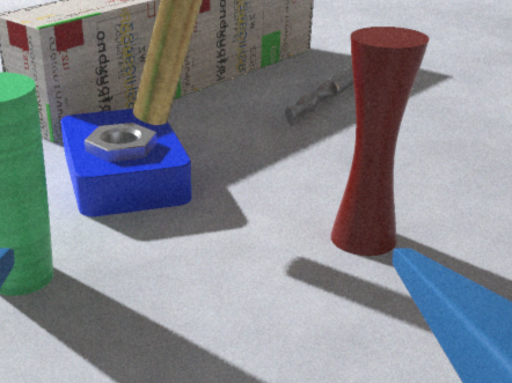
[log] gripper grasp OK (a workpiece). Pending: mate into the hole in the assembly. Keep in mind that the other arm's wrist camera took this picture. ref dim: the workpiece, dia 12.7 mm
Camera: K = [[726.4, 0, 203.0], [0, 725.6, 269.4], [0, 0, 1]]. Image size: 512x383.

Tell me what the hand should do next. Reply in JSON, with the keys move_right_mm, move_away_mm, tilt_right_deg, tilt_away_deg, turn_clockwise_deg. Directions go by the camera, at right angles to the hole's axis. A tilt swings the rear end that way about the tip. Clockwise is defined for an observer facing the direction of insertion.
{"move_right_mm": -11.5, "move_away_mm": 20.4, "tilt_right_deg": -16, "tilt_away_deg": 9, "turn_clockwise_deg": 0}
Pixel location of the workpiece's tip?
[150, 115]
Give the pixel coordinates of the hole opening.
[120, 135]
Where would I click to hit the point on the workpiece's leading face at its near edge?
[150, 124]
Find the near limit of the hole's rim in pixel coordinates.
[120, 142]
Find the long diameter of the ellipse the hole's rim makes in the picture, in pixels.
35 px
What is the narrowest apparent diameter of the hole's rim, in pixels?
13 px
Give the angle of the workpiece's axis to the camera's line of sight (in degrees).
62 degrees
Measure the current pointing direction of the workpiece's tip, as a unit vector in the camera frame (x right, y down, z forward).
[-0.28, 0.73, 0.62]
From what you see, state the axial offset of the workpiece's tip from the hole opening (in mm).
16 mm
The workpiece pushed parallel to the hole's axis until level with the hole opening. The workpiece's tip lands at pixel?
[152, 155]
